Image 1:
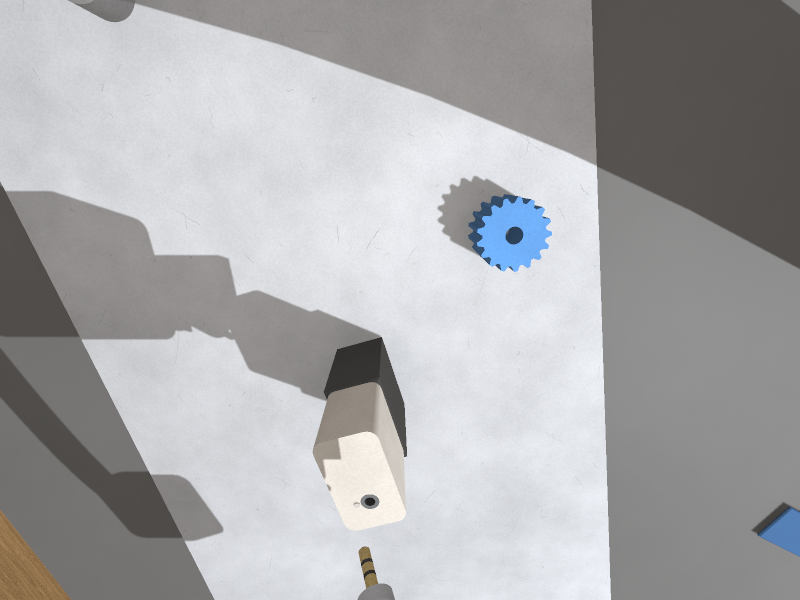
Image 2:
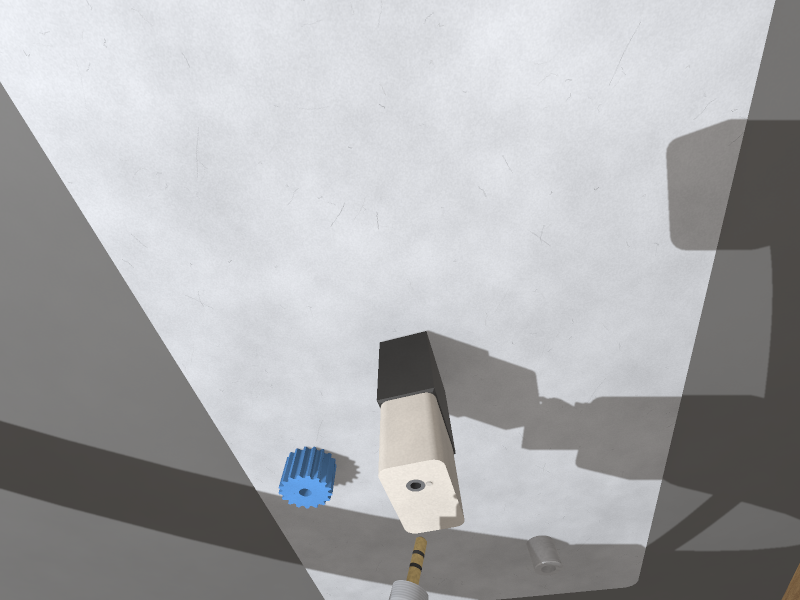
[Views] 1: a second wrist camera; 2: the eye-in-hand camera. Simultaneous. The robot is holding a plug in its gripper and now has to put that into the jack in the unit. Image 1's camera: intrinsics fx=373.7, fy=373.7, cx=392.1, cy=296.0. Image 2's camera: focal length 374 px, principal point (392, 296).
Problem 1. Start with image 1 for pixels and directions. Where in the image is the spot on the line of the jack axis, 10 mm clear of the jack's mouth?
(368, 527)
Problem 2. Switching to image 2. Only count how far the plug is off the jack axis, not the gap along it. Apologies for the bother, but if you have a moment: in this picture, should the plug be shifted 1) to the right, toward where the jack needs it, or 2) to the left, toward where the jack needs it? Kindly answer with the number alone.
2
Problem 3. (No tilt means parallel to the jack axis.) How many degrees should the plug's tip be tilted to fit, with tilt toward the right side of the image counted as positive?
-17°
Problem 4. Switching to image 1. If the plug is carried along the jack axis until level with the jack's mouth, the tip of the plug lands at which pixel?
(367, 502)
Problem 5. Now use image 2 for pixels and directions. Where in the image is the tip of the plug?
(421, 539)
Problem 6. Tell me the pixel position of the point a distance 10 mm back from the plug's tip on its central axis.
(413, 575)
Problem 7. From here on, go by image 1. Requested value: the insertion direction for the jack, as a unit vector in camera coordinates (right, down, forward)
[0.00, -0.31, 0.95]
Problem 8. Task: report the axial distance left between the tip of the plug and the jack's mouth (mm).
17
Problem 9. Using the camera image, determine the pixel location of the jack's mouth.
(369, 501)
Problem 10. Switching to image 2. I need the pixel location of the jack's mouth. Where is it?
(415, 485)
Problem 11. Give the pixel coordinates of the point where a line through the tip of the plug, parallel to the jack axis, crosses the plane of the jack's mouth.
(418, 485)
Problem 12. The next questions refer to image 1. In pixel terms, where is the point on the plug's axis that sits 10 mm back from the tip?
(371, 582)
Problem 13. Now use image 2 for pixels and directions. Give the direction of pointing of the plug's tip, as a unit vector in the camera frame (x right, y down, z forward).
[0.29, -0.46, 0.84]
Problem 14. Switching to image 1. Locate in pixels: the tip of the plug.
(363, 549)
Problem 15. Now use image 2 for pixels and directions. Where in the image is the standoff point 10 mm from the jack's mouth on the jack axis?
(417, 514)
